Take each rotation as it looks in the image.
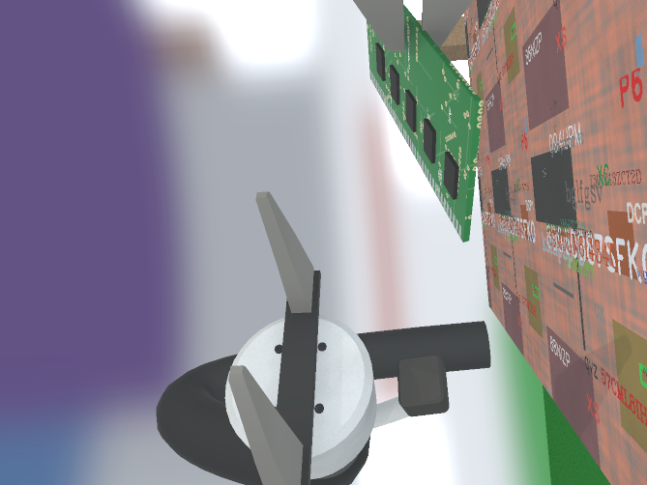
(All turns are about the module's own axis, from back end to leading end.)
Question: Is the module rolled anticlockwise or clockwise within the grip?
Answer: anticlockwise
